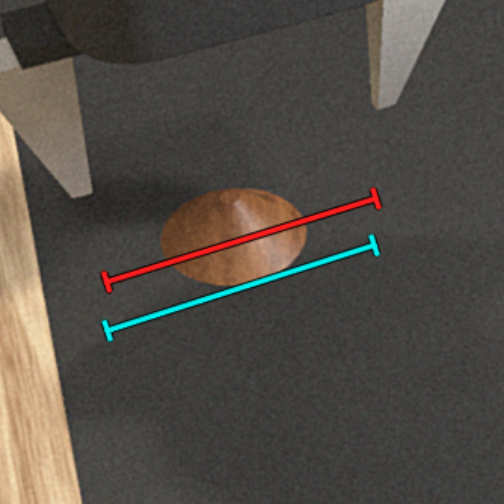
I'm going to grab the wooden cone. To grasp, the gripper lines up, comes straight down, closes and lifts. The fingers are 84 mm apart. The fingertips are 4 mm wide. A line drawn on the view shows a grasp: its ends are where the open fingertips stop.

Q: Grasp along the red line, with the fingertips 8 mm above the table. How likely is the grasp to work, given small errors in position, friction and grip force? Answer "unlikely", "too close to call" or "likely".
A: unlikely
